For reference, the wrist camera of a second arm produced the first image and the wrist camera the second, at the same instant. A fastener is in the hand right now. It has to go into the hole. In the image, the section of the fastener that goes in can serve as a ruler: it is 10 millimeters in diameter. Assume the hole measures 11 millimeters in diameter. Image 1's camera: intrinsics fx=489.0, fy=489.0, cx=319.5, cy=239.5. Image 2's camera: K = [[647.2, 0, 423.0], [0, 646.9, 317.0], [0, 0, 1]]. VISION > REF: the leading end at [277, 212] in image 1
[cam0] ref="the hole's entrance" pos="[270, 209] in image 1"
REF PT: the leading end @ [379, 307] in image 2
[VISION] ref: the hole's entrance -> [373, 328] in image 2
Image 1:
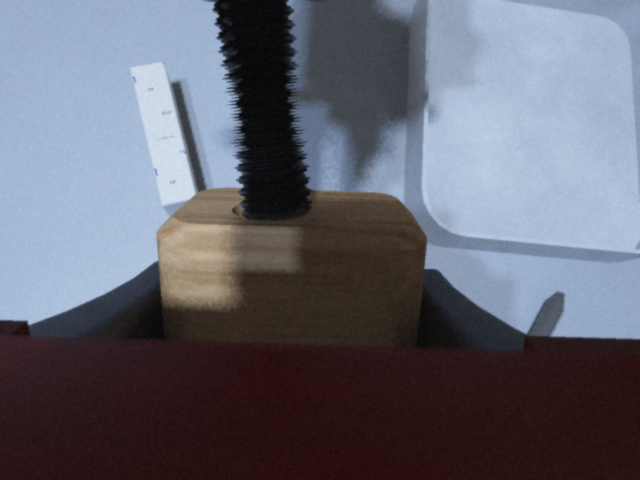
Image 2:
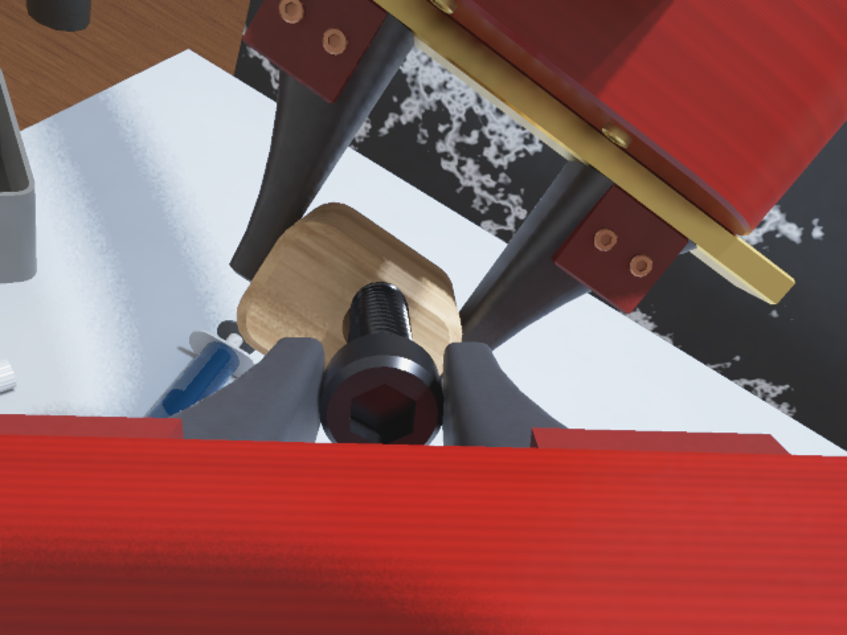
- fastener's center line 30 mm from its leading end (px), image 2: [382, 395]
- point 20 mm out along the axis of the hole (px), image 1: [270, 61]

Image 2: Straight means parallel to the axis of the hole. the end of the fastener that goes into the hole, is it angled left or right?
left

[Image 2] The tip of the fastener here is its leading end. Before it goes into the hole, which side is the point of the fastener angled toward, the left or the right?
It's angled toward the left.
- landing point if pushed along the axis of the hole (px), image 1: [277, 217]
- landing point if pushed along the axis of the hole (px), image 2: [379, 306]

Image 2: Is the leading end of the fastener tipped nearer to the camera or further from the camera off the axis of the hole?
nearer
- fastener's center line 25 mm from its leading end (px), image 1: [253, 12]

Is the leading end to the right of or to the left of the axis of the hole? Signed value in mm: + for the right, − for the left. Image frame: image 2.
0.2

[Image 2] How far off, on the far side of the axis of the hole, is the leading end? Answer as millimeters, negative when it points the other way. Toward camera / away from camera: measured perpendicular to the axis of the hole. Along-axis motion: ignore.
-4.1

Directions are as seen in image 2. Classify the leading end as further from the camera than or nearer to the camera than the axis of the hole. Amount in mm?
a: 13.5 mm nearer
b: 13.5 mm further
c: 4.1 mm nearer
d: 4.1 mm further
c
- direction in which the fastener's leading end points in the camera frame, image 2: [-0.07, -0.39, 0.92]
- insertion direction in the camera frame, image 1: [-0.03, 0.95, 0.31]
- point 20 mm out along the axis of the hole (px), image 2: [364, 370]
